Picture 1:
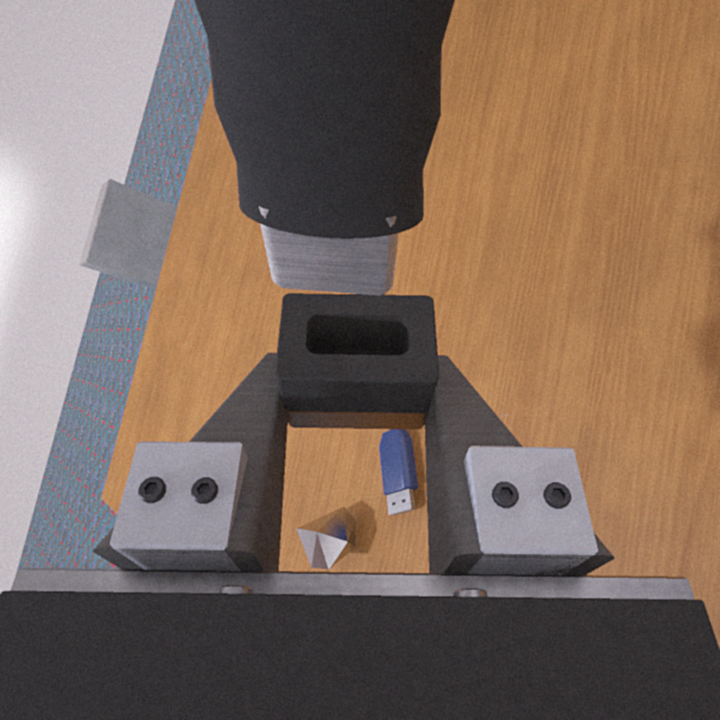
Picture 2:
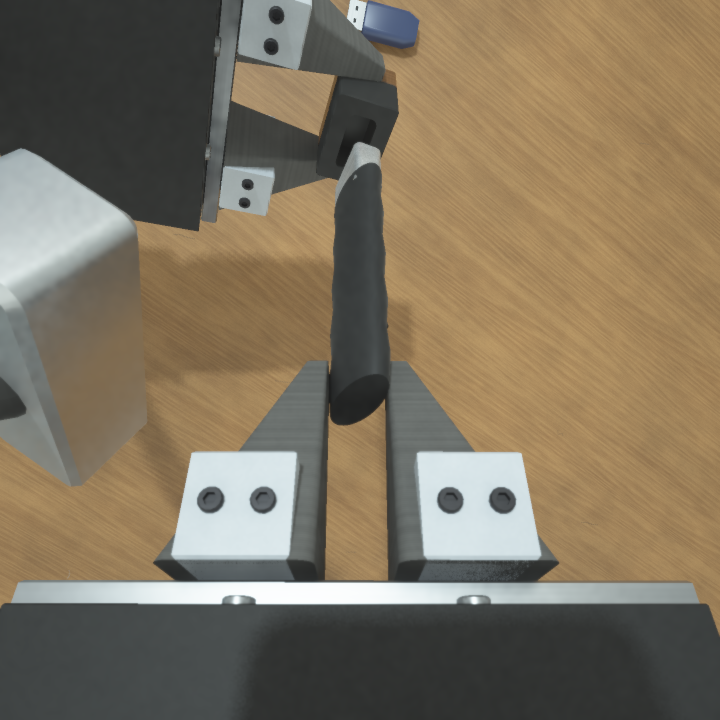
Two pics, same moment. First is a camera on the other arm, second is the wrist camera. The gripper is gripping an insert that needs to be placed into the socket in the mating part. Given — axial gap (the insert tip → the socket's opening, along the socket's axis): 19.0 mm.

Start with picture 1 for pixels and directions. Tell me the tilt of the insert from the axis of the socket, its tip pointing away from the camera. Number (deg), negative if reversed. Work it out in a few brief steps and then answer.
Tip at [333, 272]
30 mm back along its center line: [326, 90]
If it were straight, that would be at [325, 91]
The difference has a component of 1.2 px away from the camera
At about 5.77 px/mm, that's 1.2 / 5.77 = 0.2 mm
Its tail end leans asin(0.2 / 30) = 0° that way
So: 0
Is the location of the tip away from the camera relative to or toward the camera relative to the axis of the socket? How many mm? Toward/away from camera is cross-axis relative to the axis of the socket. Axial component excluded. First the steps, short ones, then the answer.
Picture 1: tip at [333, 272], socket at [357, 334]
Picture 2: tip at [357, 170], socket at [355, 144]
Let g be the gap along the axis, d the offset away from picture 1's camera, and s the offset to the right in picture 1
s ≈ -3.9 mm
In picture 1 it looks 9.7 mm out along the axis: 0.53 g + 0.84 d + 0.03 s = 9.7
In picture 2 it looks 0.6 mm across the axis (right is positive): 0.97 d - 0.26 s = 0.6
Solving: g = 19.2 mm, d = -0.4 mm
So: toward, 0.4 mm
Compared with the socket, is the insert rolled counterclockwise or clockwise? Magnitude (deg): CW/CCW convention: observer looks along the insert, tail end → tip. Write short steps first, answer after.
Across its tip, its midline runs from [277, 268] to [390, 276]
Matched to the socket, that would run from [277, 271] to [390, 273]
So it's rolled about 4° clockwise
So: clockwise, 4°
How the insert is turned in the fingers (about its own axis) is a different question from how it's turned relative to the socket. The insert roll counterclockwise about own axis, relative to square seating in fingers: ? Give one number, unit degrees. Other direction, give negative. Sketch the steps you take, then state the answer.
Across its tip, its midline runs from [277, 268] to [390, 276]
Square in the fingers, that would run from [278, 284] to [387, 260]
So it's rolled about 22° clockwise
So: -22
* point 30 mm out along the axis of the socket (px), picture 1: [359, 218]
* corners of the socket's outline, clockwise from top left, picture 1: [307, 314], [408, 315], [410, 355], [304, 354]
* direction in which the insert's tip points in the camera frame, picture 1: [-0.02, 0.50, 0.87]
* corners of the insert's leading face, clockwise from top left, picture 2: [356, 140], [381, 149], [358, 197], [334, 189]
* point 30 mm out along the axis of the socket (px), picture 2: [354, 204]
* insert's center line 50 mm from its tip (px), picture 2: [357, 297]
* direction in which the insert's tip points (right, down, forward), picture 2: [-0.01, -0.82, 0.57]
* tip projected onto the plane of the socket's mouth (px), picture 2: [357, 133]
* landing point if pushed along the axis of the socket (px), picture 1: [337, 336]
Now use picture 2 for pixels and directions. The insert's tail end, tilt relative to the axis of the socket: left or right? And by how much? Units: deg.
0°
